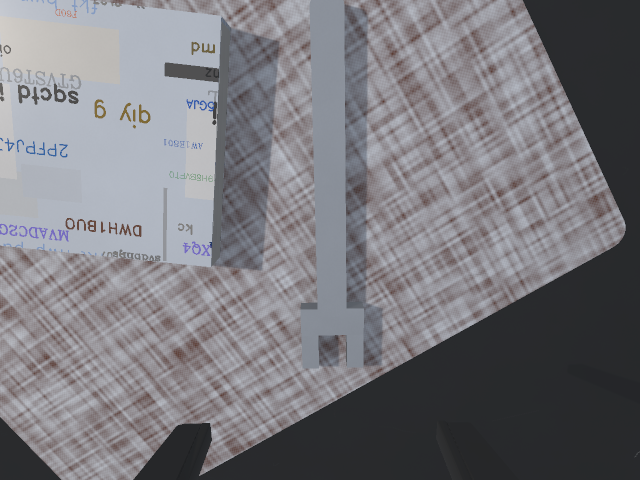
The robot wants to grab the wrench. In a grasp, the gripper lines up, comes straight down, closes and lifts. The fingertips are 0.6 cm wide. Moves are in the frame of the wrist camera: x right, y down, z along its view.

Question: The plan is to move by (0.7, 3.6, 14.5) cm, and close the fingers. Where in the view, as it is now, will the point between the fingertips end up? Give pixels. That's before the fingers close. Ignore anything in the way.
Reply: (332, 375)

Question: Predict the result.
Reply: The fingers miss it, and close on air.

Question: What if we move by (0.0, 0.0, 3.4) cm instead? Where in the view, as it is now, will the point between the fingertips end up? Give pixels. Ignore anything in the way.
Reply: (322, 382)

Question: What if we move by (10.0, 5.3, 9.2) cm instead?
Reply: (524, 447)

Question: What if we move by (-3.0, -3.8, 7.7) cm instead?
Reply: (256, 265)

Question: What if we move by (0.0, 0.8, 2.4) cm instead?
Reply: (323, 417)

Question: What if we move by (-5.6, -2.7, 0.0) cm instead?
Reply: (107, 324)

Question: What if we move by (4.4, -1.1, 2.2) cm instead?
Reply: (463, 362)
